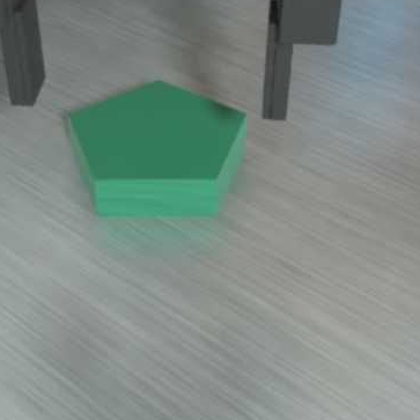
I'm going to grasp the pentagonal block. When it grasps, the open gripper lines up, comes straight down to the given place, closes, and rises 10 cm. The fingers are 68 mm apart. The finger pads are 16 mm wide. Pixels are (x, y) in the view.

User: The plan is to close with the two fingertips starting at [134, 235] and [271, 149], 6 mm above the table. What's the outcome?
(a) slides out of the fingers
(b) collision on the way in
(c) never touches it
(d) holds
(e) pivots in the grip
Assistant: a
